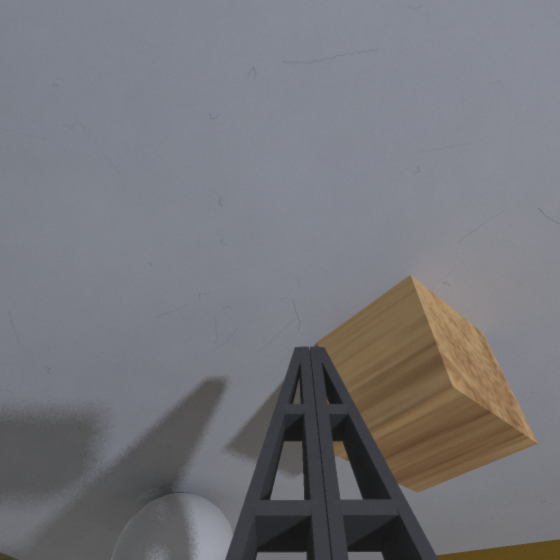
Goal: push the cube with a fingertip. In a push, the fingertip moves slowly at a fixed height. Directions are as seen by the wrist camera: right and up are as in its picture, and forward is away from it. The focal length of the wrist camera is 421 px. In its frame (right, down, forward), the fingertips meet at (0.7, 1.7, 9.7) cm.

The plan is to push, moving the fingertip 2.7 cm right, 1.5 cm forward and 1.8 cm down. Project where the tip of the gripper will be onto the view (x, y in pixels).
(405, 408)

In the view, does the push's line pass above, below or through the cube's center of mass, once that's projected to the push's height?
Through it

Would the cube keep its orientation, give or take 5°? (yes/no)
yes
